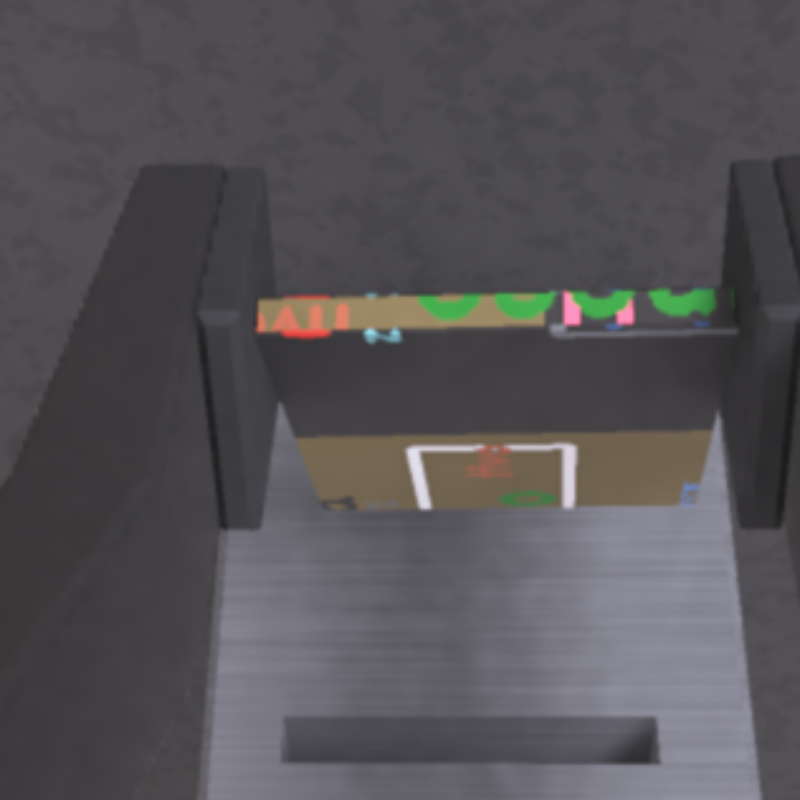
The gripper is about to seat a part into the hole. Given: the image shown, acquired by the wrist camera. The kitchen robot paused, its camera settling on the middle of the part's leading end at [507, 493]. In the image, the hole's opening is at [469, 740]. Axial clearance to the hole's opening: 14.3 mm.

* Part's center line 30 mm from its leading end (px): [494, 324]
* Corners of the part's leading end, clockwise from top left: [324, 480], [693, 475], [695, 506], [323, 511]
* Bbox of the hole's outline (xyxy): [280, 716, 660, 764]
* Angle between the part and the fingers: 56 degrees
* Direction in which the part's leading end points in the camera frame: [0.09, 0.33, 0.94]
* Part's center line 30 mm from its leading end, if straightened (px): [515, 167]
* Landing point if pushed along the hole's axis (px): [504, 609]
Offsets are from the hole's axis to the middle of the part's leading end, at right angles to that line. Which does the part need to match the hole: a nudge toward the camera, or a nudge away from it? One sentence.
It needs a nudge toward the camera.
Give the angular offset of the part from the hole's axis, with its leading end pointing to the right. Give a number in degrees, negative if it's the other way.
2
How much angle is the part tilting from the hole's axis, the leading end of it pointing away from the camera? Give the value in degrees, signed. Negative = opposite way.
19
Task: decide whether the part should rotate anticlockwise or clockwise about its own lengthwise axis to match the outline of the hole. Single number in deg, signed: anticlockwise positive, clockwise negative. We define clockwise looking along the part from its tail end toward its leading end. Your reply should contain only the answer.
1
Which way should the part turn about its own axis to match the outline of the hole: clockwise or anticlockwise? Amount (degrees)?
Anticlockwise, 1 degree
